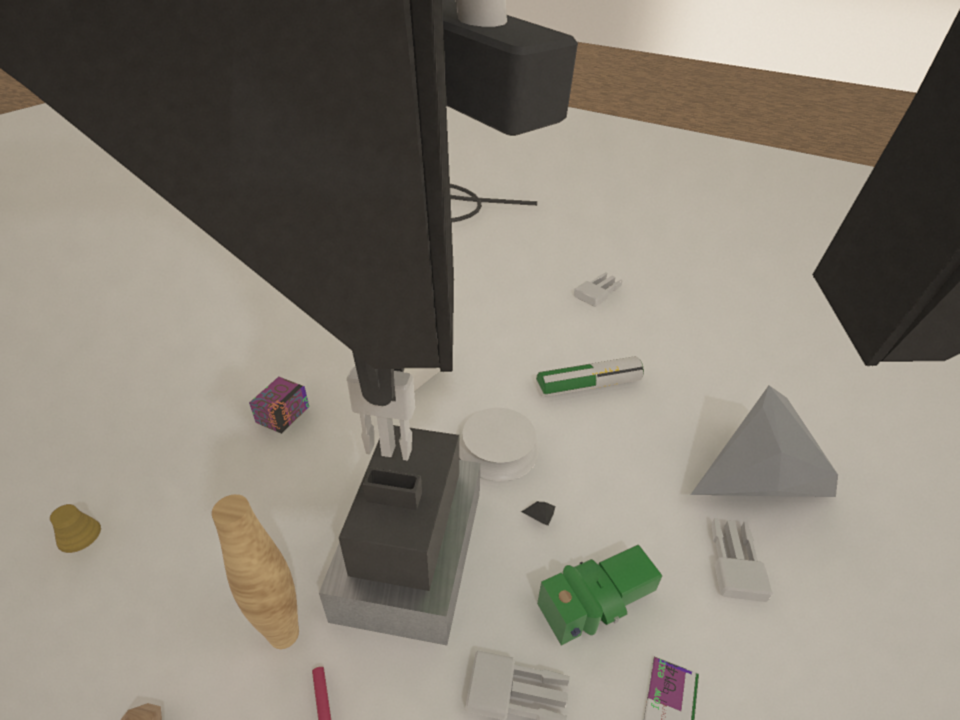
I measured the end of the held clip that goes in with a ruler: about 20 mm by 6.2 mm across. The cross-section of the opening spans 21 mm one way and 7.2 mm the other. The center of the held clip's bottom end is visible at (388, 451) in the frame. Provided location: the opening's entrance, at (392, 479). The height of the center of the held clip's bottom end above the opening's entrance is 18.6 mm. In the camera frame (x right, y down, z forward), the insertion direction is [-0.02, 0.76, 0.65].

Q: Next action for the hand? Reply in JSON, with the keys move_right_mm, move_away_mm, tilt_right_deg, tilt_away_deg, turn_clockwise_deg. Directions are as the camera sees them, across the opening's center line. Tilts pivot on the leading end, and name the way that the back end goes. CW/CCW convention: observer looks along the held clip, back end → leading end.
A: {"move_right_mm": 0.0, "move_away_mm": 0.0, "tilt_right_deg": 0, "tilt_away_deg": 0, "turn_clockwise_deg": 0}

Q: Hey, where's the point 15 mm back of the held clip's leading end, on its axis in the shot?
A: (385, 426)

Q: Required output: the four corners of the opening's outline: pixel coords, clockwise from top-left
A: (371, 469), (417, 476), (413, 489), (366, 482)

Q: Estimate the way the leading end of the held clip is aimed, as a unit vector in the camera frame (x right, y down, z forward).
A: [-0.02, 0.76, 0.65]

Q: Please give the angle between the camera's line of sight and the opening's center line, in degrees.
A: 38

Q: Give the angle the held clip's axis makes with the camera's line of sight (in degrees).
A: 41

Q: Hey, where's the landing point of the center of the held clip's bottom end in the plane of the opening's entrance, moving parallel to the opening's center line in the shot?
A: (392, 479)

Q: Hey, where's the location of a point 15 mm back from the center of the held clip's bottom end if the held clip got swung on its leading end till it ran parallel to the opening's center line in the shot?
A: (385, 426)
